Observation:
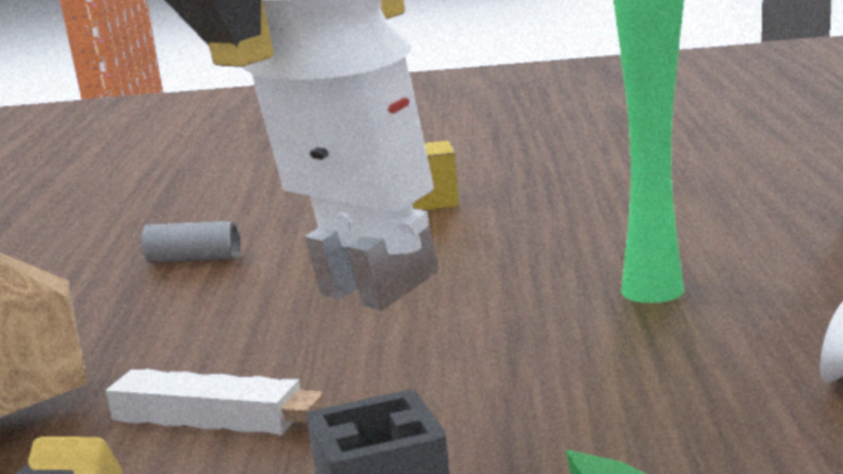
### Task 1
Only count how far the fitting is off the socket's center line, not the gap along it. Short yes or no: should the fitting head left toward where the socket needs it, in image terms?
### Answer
Yes

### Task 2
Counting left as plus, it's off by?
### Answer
-4.3 mm

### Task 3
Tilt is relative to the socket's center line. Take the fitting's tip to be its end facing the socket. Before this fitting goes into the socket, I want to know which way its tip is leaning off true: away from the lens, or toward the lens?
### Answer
Away from the lens

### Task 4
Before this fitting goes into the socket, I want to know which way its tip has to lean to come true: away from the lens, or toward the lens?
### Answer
Toward the lens

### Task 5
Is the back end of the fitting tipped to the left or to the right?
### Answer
left

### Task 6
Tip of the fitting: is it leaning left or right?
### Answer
Right.

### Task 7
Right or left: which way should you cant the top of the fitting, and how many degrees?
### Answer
Right, 6.6 degrees

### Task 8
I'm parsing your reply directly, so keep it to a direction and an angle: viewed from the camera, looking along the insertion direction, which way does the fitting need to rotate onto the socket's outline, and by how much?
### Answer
clockwise 30.4°
